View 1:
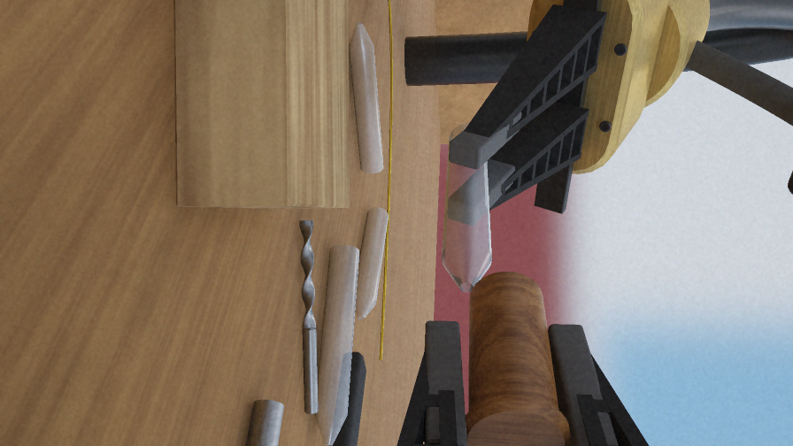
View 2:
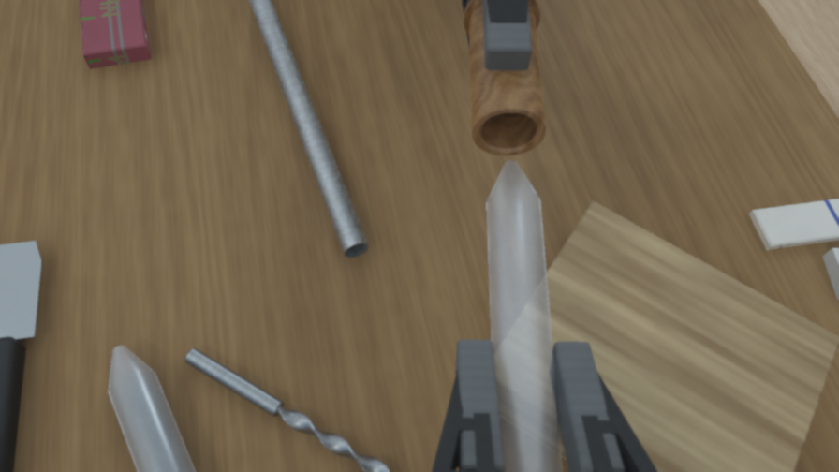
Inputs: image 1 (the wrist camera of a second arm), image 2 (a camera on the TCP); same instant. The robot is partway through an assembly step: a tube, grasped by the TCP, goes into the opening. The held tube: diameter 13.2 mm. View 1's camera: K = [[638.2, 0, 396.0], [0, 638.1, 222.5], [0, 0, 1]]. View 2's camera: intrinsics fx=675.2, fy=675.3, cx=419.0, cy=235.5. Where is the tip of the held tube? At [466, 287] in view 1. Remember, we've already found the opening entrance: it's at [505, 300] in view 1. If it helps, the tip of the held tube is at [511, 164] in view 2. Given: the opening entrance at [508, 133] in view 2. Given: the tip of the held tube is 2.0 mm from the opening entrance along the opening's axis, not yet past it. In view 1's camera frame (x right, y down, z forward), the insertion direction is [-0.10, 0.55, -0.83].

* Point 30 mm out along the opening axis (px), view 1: [501, 231]
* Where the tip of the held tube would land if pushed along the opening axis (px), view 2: [510, 157]
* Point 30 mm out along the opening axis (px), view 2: [515, 239]
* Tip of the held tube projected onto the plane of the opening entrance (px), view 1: [466, 292]
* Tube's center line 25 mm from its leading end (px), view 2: [516, 250]
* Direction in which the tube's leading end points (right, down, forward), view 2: [0.02, -0.86, 0.51]
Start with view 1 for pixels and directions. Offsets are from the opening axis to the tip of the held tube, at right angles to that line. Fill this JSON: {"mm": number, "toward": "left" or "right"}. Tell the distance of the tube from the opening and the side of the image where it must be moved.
{"mm": 9.5, "toward": "right"}
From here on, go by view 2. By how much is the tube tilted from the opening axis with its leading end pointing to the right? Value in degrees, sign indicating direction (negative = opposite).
0
